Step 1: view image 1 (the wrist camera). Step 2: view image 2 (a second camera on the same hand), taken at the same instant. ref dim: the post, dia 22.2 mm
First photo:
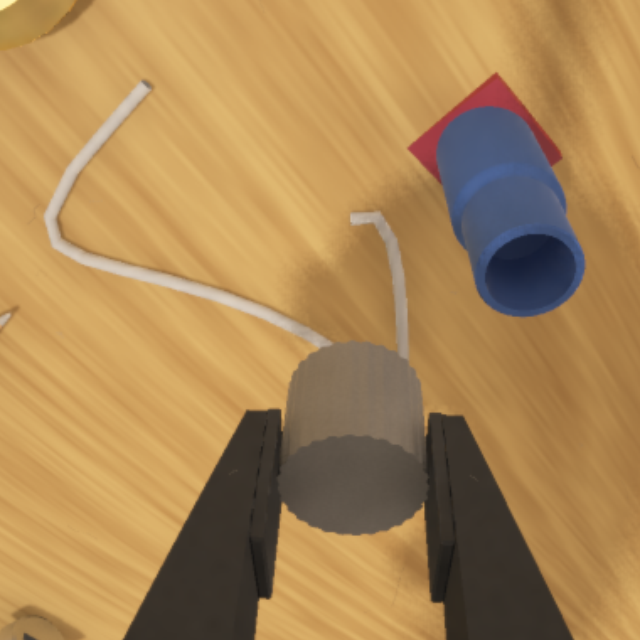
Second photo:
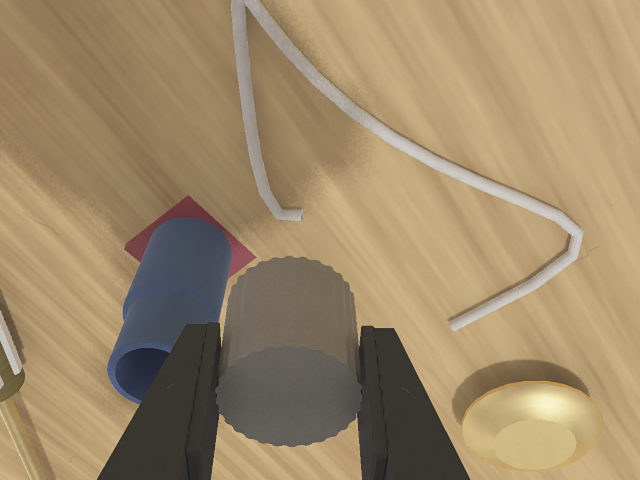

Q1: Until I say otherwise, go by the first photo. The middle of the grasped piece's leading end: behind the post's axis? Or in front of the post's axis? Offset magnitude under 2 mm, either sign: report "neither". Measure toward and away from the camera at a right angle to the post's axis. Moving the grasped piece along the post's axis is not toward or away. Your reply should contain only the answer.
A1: Behind

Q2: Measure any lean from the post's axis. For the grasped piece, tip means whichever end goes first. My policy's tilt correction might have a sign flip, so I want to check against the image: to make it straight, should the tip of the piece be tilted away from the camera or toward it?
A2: The tip should be tilted toward the camera.

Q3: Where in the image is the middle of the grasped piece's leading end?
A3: (355, 393)

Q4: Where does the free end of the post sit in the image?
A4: (531, 273)

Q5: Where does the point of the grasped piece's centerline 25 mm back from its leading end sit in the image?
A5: (353, 483)

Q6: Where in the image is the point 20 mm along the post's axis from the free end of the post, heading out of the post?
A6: (553, 339)

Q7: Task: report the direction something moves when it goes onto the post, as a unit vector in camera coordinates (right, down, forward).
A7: [-0.04, -0.62, 0.78]

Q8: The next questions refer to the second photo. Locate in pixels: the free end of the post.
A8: (152, 376)

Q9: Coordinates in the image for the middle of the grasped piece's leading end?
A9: (291, 306)

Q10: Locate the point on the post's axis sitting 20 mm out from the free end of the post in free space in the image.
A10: (132, 439)

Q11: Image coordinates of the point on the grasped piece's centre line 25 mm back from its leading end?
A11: (289, 394)

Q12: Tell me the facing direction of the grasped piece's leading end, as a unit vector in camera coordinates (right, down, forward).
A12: [-0.02, -0.58, 0.82]

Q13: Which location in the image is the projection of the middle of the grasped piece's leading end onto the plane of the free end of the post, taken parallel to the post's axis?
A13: (292, 292)

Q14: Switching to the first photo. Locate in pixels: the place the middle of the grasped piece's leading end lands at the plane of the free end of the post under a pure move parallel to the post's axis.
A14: (354, 376)

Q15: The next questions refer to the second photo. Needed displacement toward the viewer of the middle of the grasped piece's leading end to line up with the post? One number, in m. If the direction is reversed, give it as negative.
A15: -0.033

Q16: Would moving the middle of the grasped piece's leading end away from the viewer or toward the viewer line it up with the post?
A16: Away
